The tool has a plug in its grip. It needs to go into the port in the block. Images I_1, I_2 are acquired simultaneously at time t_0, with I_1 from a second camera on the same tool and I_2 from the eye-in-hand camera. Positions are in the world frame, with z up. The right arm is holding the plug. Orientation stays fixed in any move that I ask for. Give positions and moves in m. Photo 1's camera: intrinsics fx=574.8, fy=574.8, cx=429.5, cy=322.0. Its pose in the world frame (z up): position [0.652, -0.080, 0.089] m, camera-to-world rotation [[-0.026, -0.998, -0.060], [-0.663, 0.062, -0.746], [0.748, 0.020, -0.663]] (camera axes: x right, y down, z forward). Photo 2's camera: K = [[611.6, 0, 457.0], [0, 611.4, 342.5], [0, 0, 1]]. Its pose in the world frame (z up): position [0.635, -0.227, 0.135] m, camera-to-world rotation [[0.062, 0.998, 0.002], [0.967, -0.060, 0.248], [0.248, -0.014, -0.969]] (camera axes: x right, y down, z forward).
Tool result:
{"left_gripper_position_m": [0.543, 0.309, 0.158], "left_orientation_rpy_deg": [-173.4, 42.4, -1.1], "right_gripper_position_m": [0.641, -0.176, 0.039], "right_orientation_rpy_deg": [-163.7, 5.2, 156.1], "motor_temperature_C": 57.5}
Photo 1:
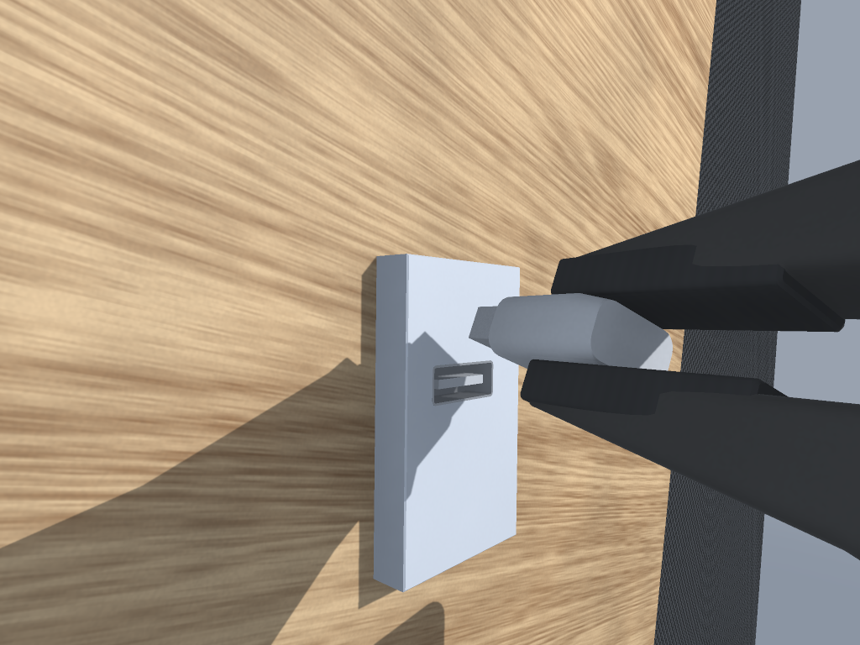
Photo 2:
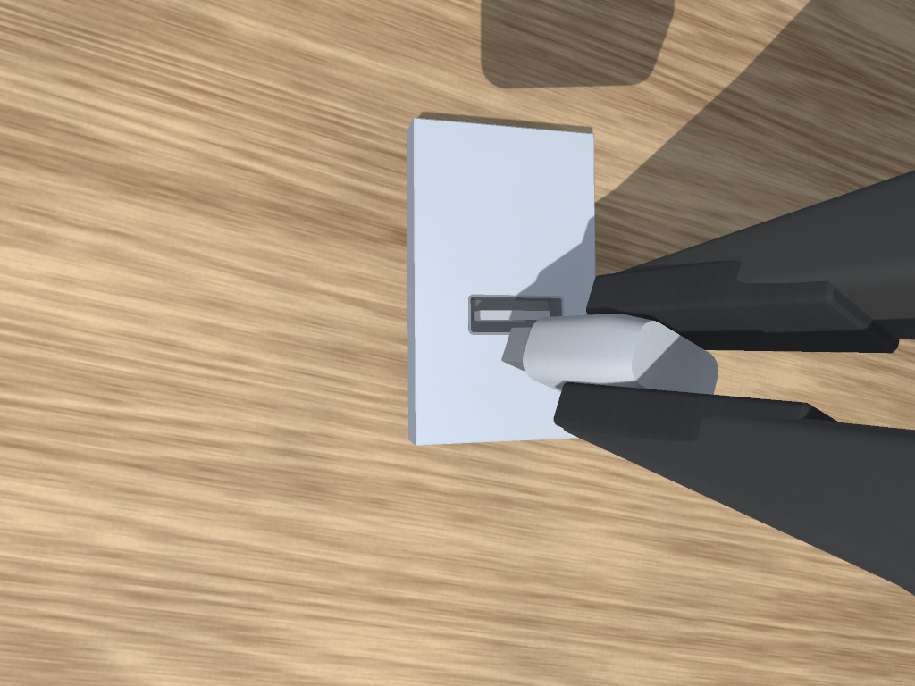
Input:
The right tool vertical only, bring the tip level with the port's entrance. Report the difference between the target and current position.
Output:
[0.000, 0.000, -0.013]
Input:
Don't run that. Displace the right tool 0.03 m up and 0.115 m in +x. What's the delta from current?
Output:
[0.115, 0.000, 0.030]
